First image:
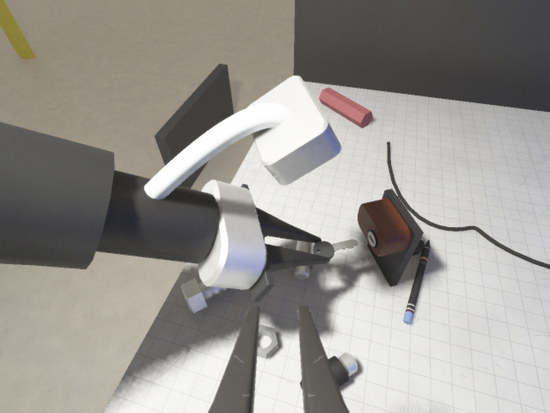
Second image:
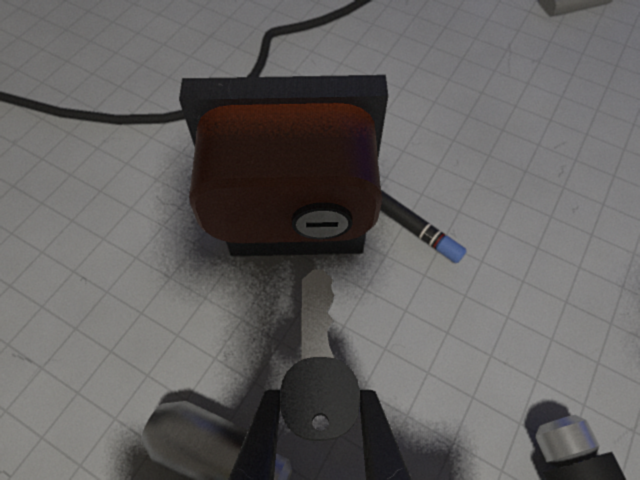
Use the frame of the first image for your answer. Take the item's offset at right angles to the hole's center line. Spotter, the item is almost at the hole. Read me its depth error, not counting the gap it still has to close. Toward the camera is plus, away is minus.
-3 mm
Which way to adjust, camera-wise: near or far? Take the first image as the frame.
Near.
